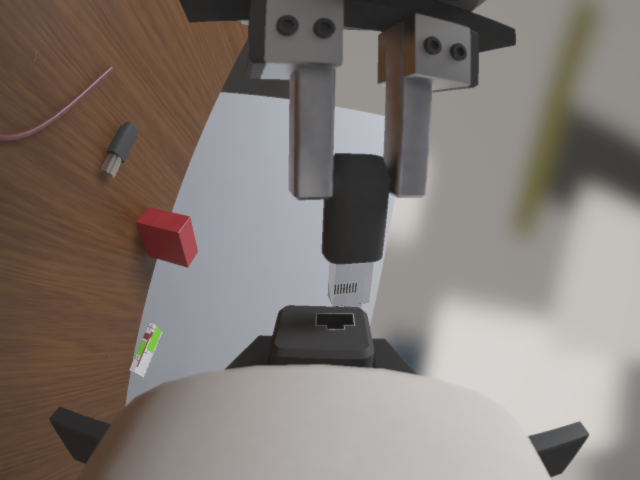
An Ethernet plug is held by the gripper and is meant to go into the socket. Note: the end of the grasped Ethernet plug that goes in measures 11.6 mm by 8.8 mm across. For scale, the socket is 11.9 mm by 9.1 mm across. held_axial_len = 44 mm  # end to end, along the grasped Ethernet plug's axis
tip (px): [348, 299]
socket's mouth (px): [335, 319]
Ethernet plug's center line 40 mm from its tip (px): [357, 170]
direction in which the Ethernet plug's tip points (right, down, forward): [-0.04, 0.94, 0.35]
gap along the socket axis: 7.3 mm
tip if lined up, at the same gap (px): [336, 299]
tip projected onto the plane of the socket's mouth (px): [346, 319]

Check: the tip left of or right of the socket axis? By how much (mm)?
right, 3.8 mm

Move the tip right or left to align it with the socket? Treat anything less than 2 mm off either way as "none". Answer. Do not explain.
left

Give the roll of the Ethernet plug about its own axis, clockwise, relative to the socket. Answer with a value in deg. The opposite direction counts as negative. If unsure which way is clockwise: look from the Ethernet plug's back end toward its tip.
-14.9
